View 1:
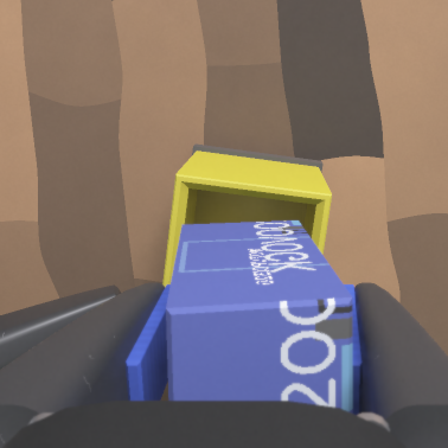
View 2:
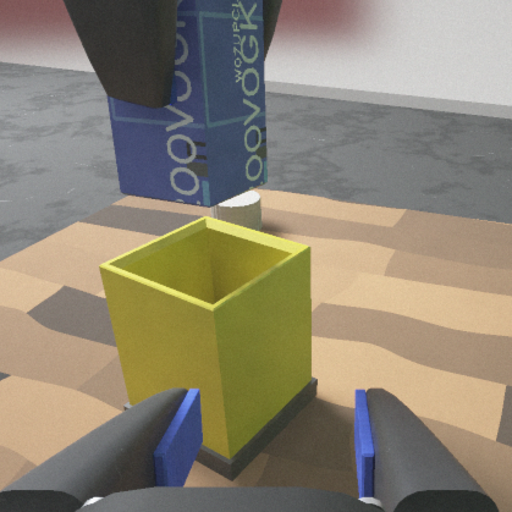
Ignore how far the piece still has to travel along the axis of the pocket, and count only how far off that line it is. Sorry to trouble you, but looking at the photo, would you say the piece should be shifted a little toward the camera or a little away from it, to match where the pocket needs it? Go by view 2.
toward
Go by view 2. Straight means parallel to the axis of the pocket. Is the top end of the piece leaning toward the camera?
No
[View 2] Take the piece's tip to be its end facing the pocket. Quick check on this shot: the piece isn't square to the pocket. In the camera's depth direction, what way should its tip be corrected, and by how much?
Away from the camera, 5°
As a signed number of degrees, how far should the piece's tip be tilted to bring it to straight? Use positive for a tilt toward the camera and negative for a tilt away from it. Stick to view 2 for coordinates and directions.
-5°
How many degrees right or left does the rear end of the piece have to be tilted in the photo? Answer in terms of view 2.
2° left.
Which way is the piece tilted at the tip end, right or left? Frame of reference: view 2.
Left
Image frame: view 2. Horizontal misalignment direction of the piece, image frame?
left
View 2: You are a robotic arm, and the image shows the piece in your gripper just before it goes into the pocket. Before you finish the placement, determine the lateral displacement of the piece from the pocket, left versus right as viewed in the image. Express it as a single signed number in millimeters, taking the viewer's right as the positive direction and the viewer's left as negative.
-1.0 mm
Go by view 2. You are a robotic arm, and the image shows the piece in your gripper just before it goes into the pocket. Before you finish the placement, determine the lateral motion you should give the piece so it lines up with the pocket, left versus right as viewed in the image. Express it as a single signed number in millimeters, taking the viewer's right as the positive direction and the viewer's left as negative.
+1.0 mm
